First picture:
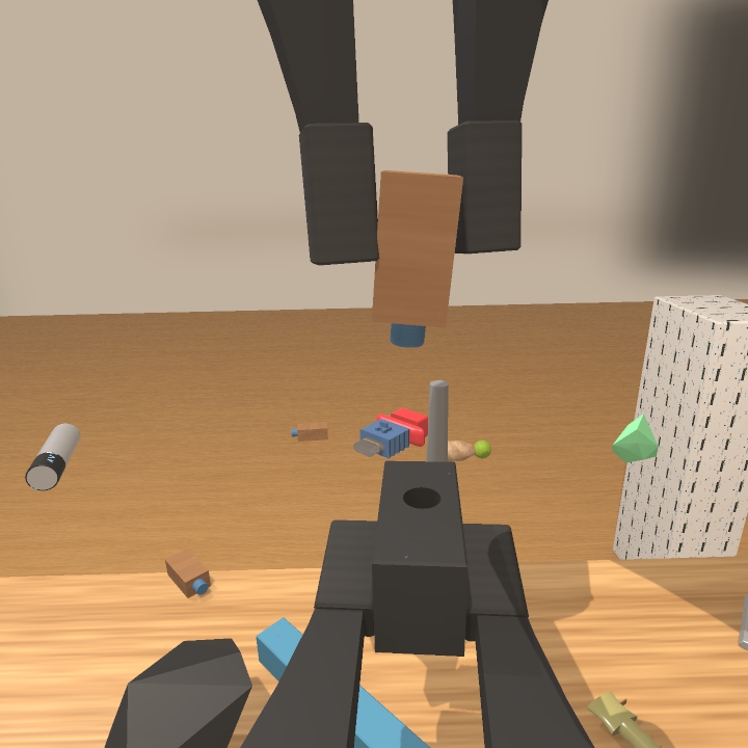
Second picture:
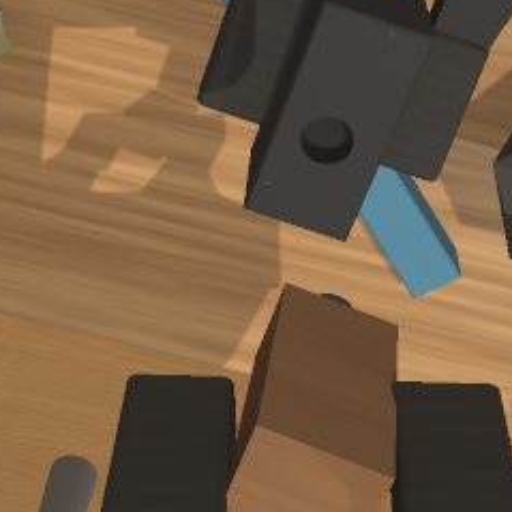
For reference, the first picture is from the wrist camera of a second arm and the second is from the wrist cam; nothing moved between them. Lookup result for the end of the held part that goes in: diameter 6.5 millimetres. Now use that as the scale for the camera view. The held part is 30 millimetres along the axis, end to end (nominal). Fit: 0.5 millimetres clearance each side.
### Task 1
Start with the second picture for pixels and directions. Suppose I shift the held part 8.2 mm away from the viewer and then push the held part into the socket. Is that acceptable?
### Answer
Not yet. That move goes the wrong way. Swing the held part's tail end 4° to the right and 3° away from the viewer, pivoting on its leading end. Shift the held part 8.2 mm toward the viewer. Then guide it straight in.
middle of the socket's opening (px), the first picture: [421, 497]
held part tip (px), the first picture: [406, 342]
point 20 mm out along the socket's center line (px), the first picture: [422, 403]
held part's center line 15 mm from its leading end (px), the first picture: [414, 262]
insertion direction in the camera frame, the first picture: [0.03, 0.94, 0.35]
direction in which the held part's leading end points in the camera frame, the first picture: [-0.06, 0.92, 0.38]
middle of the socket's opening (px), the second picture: [327, 140]
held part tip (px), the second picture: [328, 316]
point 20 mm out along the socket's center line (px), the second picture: [327, 214]
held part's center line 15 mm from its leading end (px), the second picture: [318, 395]
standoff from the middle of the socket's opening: 29.1 mm
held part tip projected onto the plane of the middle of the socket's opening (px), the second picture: [327, 193]
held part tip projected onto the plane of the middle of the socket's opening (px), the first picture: [407, 476]
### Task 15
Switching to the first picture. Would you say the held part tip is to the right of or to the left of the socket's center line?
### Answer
left
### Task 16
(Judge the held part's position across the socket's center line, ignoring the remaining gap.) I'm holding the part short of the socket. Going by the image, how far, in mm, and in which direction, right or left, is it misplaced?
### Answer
2.8 mm, left
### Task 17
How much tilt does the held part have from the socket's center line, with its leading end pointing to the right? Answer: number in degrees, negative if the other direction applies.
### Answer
-5
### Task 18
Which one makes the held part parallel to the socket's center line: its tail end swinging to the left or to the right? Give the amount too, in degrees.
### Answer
5° left
